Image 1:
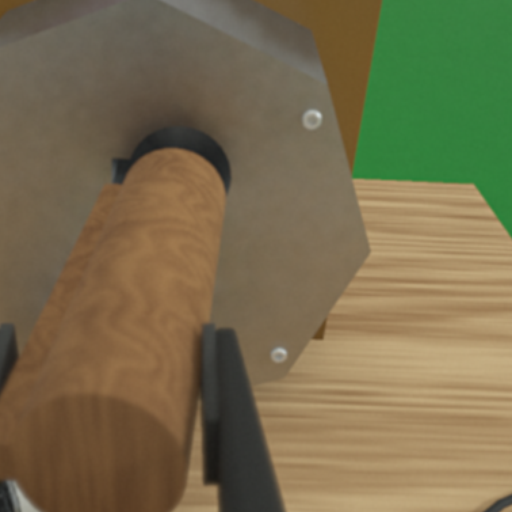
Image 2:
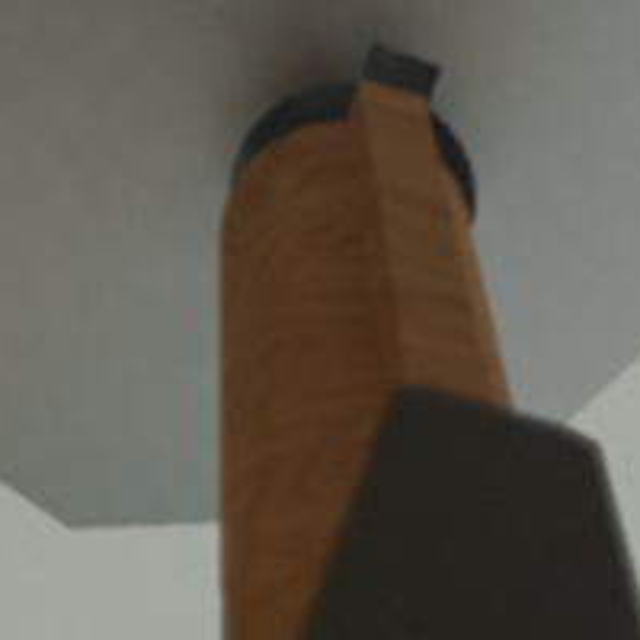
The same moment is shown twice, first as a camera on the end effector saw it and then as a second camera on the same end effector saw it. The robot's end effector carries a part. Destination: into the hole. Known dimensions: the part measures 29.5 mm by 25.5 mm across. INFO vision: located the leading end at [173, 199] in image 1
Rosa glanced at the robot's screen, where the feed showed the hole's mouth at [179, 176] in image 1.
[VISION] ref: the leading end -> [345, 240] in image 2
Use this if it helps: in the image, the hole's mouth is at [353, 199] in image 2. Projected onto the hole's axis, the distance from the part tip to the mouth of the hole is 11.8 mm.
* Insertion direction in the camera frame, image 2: [-0.07, -0.59, 0.80]
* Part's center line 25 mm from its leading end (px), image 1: [161, 241]
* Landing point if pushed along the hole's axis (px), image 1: [176, 179]
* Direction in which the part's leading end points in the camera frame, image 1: [0.09, -0.51, 0.86]
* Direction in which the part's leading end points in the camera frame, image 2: [-0.15, -0.57, 0.81]
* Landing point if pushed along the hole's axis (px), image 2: [348, 190]

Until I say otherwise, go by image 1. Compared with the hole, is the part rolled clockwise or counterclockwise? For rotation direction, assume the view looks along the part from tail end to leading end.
Counterclockwise

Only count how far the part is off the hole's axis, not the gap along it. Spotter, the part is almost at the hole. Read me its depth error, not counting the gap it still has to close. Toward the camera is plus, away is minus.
-0.9 mm

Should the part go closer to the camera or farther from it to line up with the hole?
Closer
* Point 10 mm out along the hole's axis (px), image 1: [177, 193]

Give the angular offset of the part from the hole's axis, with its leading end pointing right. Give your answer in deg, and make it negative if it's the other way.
3

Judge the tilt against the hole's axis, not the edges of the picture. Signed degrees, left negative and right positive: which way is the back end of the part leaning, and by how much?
-3°
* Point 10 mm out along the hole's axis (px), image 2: [352, 241]

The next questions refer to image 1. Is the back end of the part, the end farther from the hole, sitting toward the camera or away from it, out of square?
Toward the camera

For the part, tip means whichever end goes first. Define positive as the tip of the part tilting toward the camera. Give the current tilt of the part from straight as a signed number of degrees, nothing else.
-3
